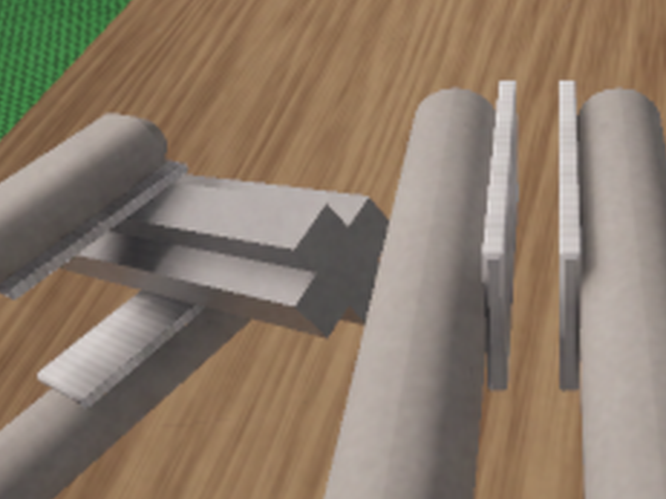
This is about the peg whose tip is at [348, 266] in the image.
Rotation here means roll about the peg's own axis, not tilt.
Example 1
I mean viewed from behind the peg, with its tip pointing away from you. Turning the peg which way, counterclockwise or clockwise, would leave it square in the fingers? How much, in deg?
counterclockwise, 14°
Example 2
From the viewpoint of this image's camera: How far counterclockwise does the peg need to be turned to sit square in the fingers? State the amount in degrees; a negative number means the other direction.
-14
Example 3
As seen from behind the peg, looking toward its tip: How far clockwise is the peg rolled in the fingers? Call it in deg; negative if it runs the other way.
14
